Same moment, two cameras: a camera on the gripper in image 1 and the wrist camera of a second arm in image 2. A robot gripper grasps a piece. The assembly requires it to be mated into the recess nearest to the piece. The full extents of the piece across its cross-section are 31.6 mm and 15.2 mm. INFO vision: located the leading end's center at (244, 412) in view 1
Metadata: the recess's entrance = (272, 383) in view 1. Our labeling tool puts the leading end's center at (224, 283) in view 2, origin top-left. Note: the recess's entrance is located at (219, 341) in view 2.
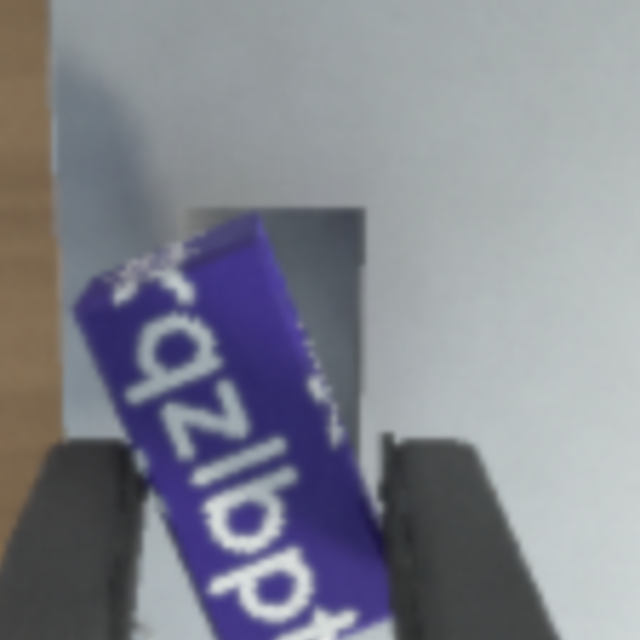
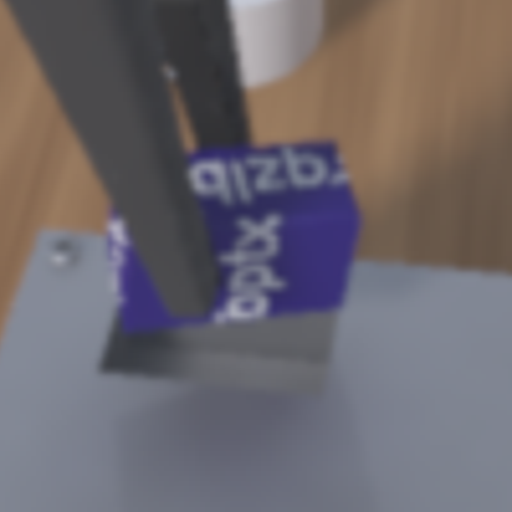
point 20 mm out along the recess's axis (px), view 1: (273, 460)
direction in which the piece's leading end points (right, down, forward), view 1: [-0.02, -0.23, 0.97]
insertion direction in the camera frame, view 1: [0.00, -0.37, 0.93]
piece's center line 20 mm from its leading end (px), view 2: (237, 187)
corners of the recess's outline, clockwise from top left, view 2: (122, 289), (339, 311), (322, 396), (97, 372)
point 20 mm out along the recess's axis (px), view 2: (213, 245)
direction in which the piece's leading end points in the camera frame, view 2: [-0.12, 0.68, 0.72]
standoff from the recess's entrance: 9.7 mm
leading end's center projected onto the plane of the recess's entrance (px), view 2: (227, 329)
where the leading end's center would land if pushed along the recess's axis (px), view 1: (245, 377)
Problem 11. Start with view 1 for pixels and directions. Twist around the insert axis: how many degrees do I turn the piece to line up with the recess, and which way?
22°, clockwise
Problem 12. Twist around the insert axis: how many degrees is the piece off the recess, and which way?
22°, counterclockwise
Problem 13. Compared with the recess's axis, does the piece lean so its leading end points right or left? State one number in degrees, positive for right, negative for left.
-1
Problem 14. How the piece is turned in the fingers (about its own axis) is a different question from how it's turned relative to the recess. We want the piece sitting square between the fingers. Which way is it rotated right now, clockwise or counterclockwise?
Right now it's rotated counterclockwise, by 22°.
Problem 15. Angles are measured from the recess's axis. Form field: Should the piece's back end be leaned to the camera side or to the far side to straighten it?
The back end should be leaned 8° to the far side.
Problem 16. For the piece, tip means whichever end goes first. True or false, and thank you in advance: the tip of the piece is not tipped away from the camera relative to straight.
False
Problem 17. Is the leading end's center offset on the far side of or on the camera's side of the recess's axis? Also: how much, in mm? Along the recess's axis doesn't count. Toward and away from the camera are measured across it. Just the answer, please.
camera's side, 0.6 mm
